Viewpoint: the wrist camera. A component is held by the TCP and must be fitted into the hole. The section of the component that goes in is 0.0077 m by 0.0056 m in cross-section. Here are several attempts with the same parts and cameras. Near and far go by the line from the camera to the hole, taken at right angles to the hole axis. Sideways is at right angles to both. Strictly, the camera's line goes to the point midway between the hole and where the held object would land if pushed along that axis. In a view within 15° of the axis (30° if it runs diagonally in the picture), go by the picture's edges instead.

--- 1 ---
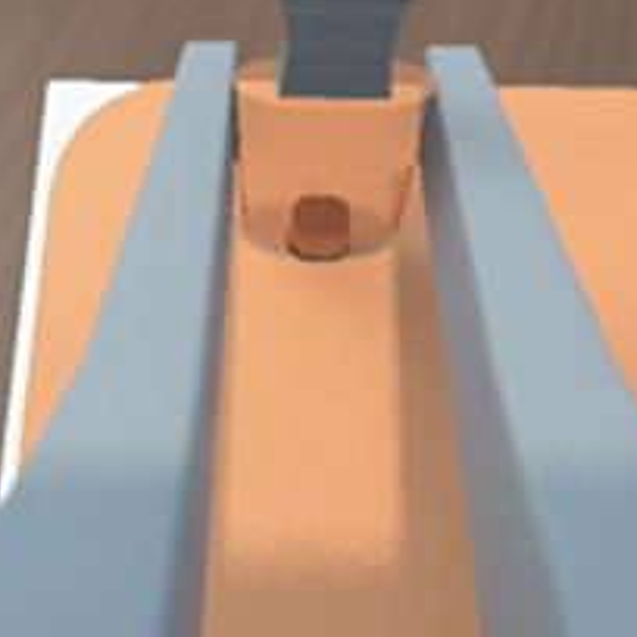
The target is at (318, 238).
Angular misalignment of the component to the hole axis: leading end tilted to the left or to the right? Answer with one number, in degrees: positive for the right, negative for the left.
0
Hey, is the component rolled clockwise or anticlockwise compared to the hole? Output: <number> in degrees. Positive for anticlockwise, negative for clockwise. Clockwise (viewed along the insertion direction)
0
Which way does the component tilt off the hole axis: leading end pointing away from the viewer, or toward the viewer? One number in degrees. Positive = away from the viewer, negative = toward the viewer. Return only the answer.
0
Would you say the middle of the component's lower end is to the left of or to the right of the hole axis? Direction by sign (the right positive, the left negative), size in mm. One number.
0.0
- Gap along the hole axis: 1.2 mm

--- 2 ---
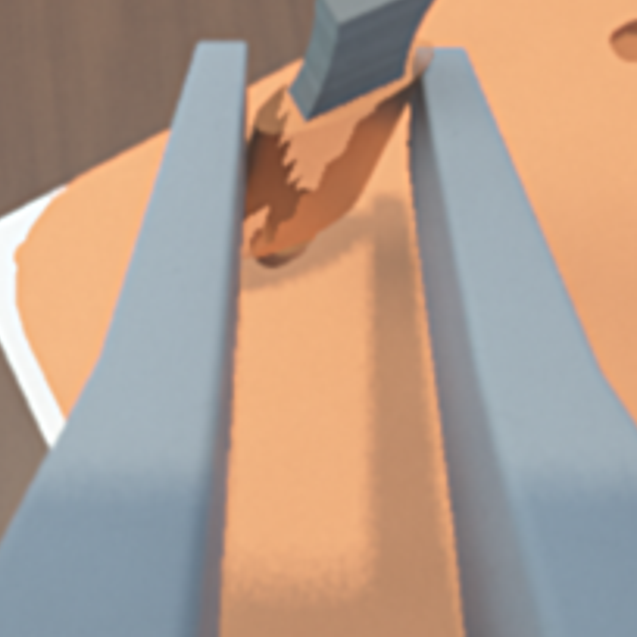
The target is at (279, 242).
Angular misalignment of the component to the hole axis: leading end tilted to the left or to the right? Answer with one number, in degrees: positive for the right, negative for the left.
-6
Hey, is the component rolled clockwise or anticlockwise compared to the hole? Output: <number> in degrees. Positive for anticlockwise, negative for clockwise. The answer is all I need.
-2
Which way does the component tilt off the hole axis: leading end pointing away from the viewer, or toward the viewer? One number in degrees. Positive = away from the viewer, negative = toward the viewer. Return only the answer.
0
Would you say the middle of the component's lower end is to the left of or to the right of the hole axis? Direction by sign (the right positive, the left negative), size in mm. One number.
+1.3
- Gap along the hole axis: 11.3 mm

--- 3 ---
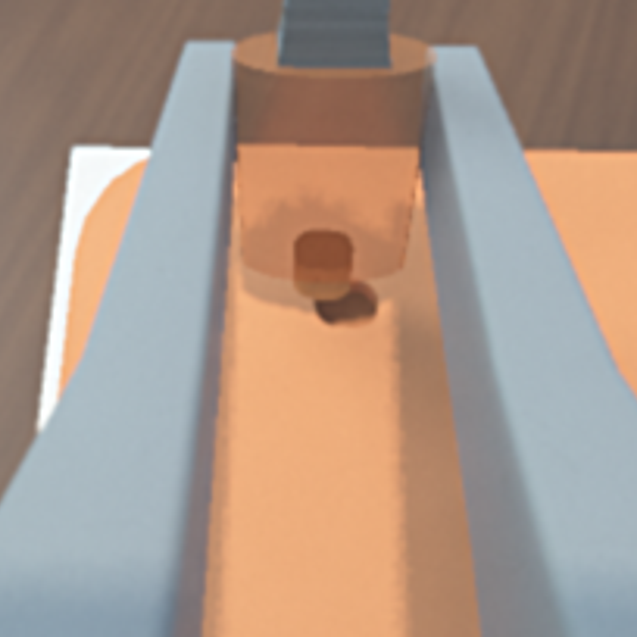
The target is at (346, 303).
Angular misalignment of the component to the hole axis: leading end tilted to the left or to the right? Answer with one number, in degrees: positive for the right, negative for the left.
+1
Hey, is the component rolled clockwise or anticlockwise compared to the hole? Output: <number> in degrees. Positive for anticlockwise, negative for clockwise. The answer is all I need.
0
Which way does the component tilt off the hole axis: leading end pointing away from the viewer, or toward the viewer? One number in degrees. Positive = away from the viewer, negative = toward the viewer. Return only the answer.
-7
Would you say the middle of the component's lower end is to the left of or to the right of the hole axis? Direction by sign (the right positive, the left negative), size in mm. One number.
-3.6
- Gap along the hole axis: 5.9 mm

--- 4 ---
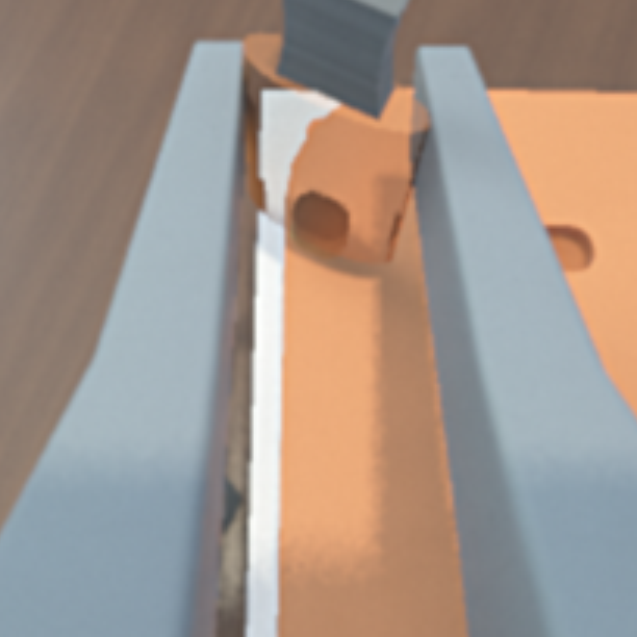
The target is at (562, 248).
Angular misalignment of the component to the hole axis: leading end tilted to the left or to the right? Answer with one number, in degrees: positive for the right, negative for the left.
0
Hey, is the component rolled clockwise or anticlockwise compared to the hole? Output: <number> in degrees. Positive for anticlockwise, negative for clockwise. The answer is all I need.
-25
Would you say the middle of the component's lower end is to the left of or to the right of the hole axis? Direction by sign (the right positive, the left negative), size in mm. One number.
-31.0
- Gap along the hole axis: 2.6 mm

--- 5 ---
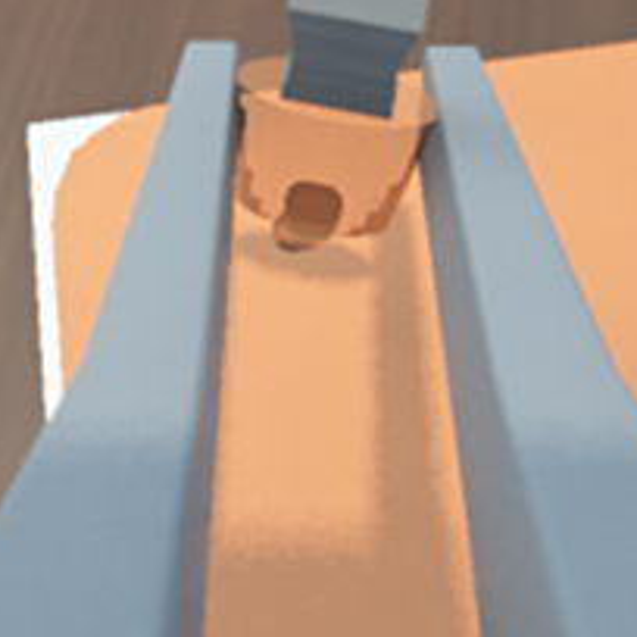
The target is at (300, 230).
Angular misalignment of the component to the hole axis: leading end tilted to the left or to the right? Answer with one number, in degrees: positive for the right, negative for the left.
-1
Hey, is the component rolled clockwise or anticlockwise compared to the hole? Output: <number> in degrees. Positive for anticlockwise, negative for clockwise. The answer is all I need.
-19
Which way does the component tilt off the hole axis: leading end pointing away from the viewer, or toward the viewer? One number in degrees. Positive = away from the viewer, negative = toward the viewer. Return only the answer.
+2
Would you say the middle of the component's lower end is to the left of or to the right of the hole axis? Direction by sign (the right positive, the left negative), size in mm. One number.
+1.2
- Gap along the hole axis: 19.7 mm

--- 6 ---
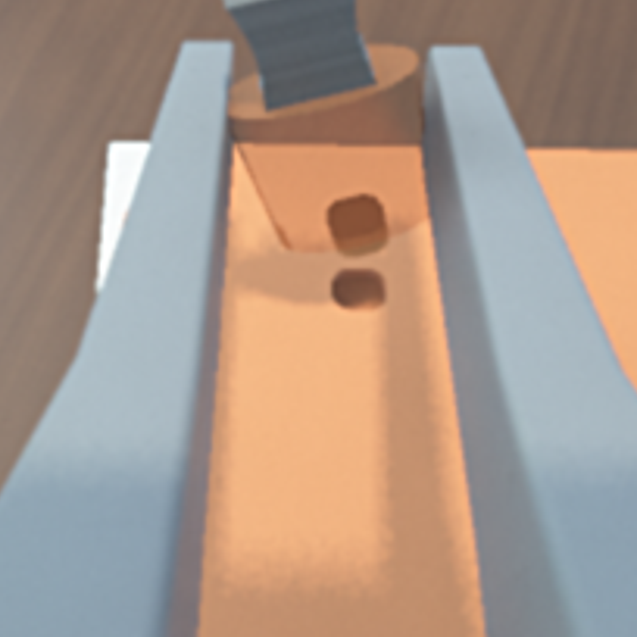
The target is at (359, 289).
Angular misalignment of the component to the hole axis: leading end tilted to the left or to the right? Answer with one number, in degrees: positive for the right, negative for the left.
+8
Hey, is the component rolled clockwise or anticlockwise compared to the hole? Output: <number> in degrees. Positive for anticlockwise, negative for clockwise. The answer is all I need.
+12
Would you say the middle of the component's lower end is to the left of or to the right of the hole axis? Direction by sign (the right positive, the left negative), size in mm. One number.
-1.3
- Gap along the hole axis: 25.8 mm

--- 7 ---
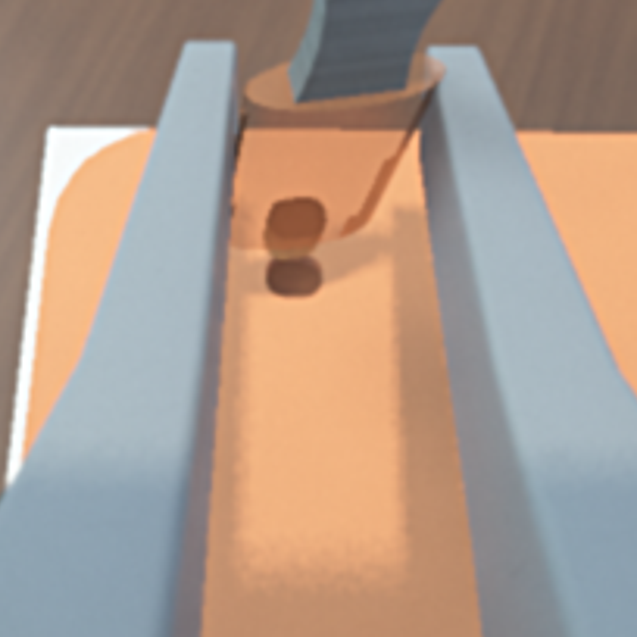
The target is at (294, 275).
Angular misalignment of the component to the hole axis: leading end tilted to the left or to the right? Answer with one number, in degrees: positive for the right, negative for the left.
-7
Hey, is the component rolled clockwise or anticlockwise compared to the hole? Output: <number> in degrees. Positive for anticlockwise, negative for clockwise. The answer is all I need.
+12
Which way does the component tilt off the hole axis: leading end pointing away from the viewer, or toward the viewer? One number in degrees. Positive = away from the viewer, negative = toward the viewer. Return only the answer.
-1
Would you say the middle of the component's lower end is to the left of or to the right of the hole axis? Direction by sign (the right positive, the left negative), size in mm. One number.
-0.4
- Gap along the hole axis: 18.9 mm

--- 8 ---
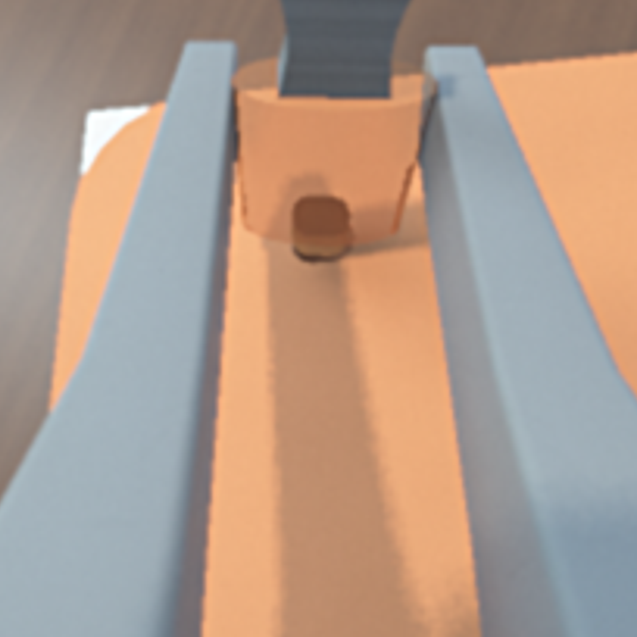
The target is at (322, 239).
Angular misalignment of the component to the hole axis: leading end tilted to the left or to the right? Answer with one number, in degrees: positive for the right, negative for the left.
-15
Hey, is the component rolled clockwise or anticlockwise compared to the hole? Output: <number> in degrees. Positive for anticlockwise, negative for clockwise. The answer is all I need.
0
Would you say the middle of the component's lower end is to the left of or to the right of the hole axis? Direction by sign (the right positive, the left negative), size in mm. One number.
-0.2
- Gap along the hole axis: 1.1 mm
